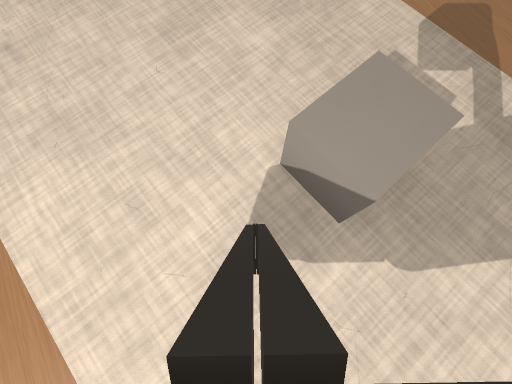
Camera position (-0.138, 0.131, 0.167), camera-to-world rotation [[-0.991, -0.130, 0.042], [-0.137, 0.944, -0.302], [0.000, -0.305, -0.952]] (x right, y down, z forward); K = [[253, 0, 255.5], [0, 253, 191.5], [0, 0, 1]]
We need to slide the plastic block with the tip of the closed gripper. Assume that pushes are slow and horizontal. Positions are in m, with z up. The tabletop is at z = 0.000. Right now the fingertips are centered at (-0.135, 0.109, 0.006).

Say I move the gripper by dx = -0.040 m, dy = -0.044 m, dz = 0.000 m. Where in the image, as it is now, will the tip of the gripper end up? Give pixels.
(322, 180)

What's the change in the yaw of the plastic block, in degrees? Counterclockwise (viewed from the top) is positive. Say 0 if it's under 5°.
0

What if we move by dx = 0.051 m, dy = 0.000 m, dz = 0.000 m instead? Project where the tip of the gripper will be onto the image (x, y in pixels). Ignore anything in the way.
(175, 225)
